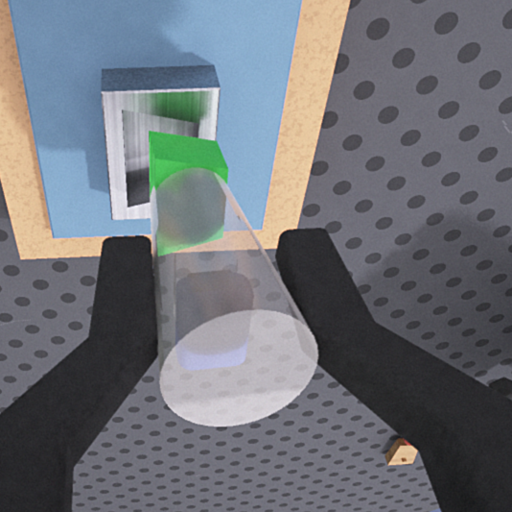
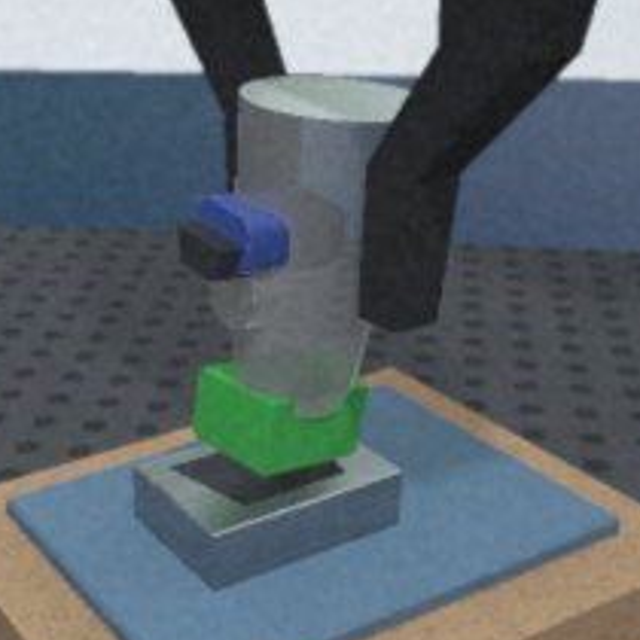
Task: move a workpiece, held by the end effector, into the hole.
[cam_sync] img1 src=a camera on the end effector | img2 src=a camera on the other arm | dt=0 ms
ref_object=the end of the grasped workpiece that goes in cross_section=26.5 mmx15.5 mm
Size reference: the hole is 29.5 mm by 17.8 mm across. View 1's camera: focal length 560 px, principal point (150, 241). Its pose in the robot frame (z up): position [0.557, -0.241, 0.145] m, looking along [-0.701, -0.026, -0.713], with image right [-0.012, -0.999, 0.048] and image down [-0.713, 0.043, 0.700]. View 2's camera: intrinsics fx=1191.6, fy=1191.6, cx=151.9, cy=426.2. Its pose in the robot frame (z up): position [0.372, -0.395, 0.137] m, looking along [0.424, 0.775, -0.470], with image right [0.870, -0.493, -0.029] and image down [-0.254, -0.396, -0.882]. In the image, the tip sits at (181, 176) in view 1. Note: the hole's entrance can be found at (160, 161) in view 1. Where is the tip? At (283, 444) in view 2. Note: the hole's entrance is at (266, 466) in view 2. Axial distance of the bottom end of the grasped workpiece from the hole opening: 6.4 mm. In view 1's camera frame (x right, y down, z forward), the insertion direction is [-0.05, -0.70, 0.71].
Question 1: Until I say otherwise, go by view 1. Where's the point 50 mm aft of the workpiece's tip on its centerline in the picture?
(228, 336)
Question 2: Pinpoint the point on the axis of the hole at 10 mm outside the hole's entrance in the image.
(163, 186)
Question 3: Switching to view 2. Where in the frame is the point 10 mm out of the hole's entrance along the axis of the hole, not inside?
(267, 415)
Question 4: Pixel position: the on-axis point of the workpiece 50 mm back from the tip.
(328, 151)
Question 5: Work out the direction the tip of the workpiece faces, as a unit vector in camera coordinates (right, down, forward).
[-0.08, 0.87, 0.48]
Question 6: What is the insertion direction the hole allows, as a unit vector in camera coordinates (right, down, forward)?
[0.03, 0.88, 0.47]
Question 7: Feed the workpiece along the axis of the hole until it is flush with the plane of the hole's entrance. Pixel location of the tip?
(282, 477)
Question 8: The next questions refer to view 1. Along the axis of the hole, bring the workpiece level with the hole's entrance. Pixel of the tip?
(179, 159)
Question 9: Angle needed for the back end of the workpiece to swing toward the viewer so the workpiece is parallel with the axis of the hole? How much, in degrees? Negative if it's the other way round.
-4
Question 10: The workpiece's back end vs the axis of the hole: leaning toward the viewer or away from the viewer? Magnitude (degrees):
Toward, 4°
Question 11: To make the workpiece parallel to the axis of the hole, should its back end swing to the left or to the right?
Left
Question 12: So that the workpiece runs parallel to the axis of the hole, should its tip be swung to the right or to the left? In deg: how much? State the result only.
Right, 4°
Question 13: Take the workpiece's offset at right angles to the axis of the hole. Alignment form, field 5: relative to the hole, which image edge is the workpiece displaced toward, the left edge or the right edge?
Right edge
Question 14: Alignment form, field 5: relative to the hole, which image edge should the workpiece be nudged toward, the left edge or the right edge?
Left edge
